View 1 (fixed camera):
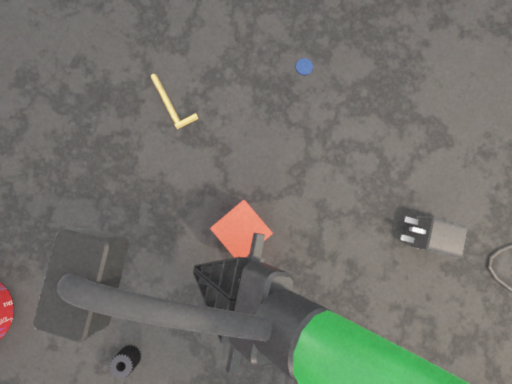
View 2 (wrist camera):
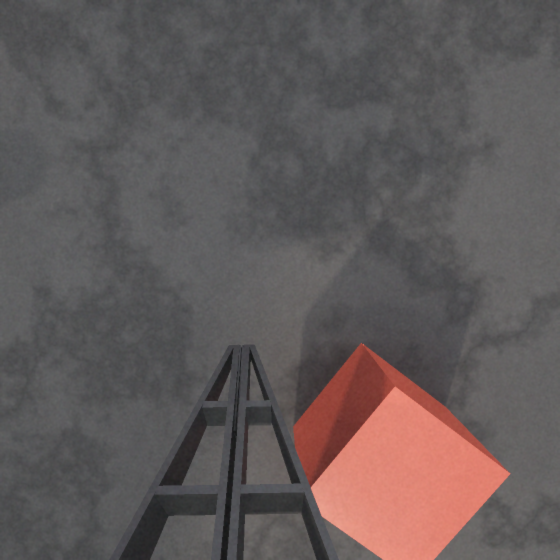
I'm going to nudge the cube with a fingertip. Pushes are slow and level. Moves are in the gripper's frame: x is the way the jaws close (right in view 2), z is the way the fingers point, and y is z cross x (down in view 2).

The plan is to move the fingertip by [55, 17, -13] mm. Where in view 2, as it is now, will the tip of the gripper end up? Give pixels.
[402, 408]

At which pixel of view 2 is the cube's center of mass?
[384, 446]

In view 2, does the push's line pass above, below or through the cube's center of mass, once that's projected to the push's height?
Above it

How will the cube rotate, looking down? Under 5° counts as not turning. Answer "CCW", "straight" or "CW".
CW

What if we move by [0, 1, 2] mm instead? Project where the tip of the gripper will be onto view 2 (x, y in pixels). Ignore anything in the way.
[242, 348]

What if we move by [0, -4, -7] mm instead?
[240, 361]
